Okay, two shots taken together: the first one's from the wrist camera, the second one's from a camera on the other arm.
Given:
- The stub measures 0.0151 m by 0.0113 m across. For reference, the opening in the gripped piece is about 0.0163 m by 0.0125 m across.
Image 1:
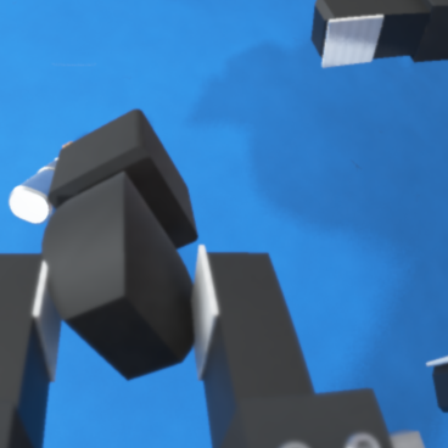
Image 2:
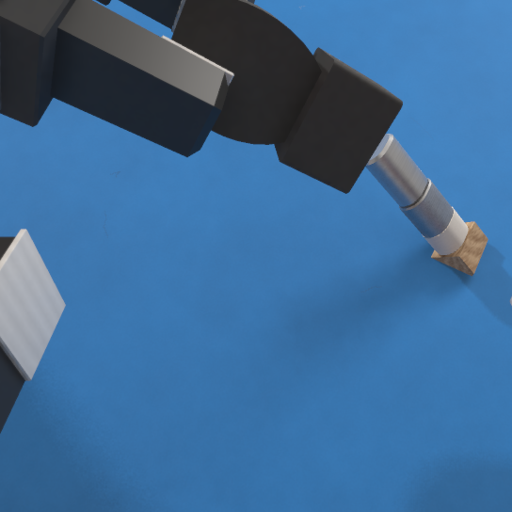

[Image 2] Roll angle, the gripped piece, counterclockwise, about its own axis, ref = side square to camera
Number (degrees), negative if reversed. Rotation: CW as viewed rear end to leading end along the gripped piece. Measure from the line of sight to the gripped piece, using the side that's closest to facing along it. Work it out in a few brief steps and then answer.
Across its leading end, its midline runs from [338, 179] to [390, 92]
Square to the camera, that would run from [339, 181] to [388, 91]
So it's rolled about 8° clockwise
So: -8
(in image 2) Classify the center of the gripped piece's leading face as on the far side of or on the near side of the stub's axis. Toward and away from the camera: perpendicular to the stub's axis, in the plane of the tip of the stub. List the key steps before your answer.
Image 2: leading end at [363, 138], stub at [376, 147]
Image 1: leading end at [125, 170], stub at [28, 206]
Let g be the gap along the axis, d the offset away from image 2's camera, and s the offset to the right in image 2
s ≈ -1.1 mm
In image 2 it looks 4.0 mm out along the axis: 0.92 g + 0.4 d = 4.0
In image 1 it looks -22.9 mm out along the axis: 0.49 g + 0.86 d - 0.15 s = -22.9
Solving: g = 21.3 mm, d = -38.9 mm
So: near side
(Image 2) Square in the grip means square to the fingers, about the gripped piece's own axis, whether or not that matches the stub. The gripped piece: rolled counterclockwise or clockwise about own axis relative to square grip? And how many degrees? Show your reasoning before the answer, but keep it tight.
Across its leading end, its midline runs from [338, 179] to [390, 92]
Square in the fingers, that would run from [336, 165] to [395, 105]
So it's rolled about 30° counterclockwise
So: counterclockwise, 30°
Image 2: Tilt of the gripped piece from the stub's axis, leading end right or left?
right
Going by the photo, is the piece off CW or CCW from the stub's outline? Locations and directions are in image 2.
It's off 41° CW.
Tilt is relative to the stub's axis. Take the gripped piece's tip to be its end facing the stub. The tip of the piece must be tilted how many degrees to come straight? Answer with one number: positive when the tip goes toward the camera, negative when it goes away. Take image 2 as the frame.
+2°
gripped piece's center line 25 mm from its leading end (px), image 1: [125, 235]
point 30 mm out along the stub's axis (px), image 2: [321, 81]
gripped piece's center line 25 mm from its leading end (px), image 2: [278, 91]
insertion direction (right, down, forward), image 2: [0.65, 0.59, 0.47]
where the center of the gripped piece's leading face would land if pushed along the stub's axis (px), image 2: [409, 193]
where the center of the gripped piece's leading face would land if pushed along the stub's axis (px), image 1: [139, 153]
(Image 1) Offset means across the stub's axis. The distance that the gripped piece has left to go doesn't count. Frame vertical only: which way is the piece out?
Toward the top
